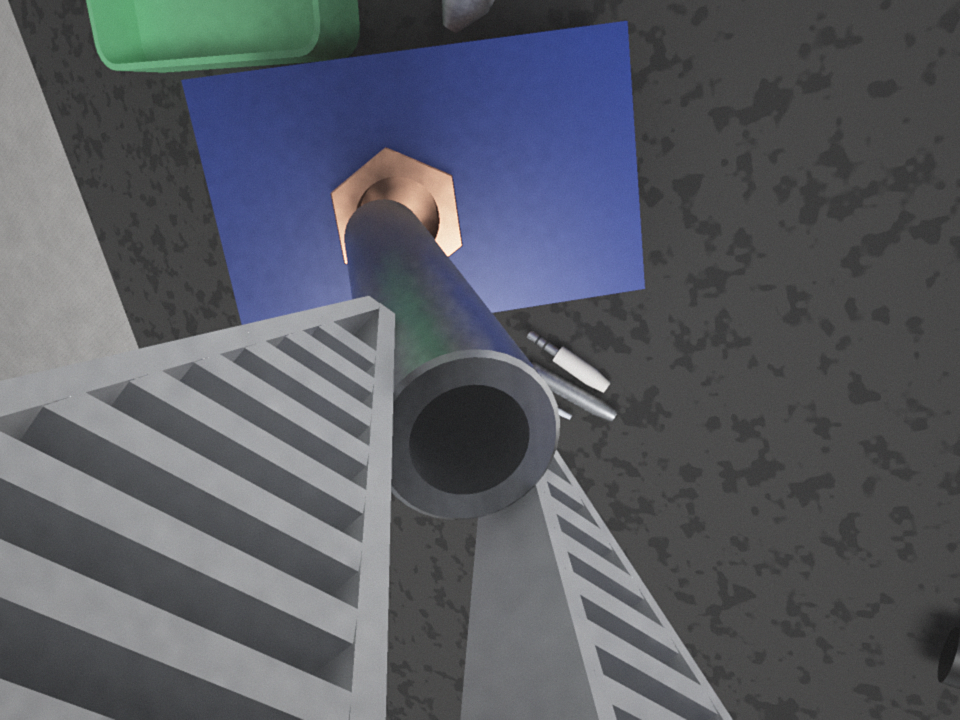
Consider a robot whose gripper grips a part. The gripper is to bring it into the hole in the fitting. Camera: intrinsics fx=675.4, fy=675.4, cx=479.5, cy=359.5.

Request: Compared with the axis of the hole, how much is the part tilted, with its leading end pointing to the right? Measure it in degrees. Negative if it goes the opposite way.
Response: -6
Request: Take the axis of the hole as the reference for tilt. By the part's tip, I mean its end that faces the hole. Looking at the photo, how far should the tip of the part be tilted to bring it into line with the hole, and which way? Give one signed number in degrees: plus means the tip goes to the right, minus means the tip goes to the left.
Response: 6°
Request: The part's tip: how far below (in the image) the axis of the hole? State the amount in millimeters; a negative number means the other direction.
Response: 4.0
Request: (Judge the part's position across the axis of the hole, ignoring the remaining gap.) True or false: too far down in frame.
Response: True
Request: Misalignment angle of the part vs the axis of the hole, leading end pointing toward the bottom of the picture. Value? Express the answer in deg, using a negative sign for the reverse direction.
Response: -5
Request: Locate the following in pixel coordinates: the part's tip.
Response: [384, 239]
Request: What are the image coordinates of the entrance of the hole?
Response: [397, 220]
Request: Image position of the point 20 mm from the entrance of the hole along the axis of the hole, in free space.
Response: [396, 226]
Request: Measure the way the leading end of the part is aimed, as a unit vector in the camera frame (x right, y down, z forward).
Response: [-0.21, -0.36, 0.91]
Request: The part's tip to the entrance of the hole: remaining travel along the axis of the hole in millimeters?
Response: Hard to tell when looking along the axis: probably 0 to 17 mm. A side view would help.
